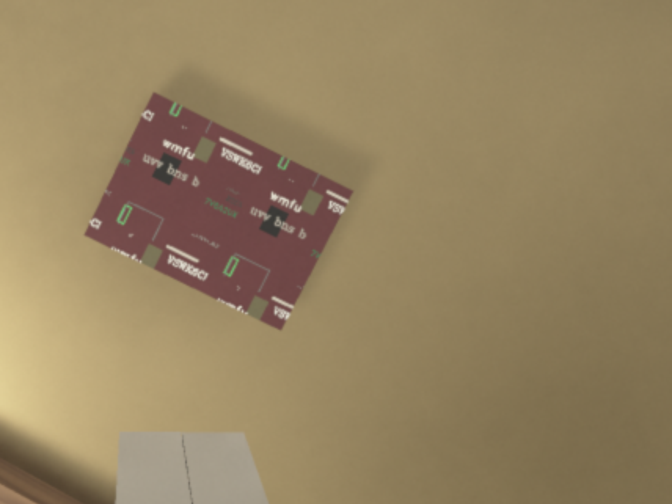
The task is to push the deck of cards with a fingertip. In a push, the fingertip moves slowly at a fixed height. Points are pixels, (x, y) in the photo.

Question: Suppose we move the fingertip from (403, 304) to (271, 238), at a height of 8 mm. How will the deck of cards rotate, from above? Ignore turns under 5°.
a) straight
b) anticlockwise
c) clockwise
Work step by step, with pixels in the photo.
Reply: In the photo, it goes mostly left.
The center of mass is at (215, 211).
The push's line passes through the center of mass.
Pushing left, through the center of mass, slides it with almost no turn.
Answer: a
